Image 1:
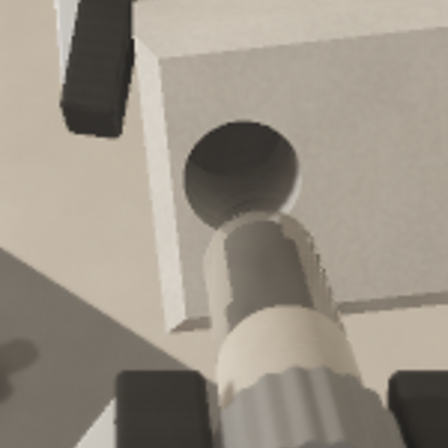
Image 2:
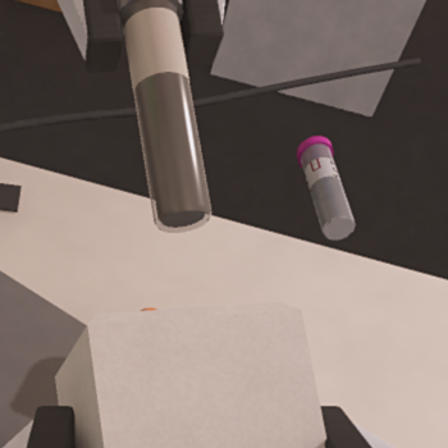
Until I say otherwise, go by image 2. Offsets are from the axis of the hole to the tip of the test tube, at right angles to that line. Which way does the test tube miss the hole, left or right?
left
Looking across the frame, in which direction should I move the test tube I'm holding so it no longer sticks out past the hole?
To the right.
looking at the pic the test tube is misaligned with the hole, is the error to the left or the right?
to the left
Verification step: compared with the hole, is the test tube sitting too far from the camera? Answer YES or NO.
YES
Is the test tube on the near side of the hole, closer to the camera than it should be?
No
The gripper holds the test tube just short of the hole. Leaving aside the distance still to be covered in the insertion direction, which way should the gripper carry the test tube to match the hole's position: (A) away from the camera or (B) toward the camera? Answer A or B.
B
